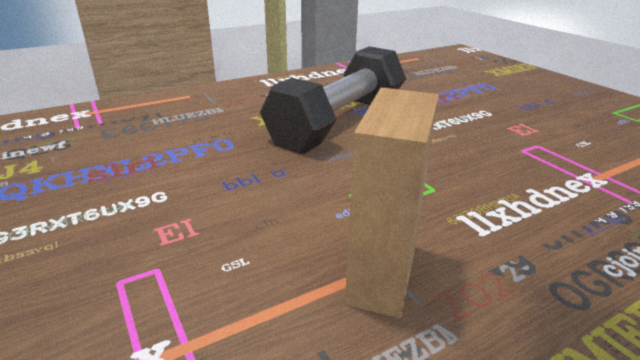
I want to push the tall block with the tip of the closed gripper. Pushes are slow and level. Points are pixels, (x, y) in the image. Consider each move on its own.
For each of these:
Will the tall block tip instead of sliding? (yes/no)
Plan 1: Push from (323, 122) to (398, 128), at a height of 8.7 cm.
yes
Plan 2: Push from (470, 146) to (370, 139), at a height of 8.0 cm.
yes
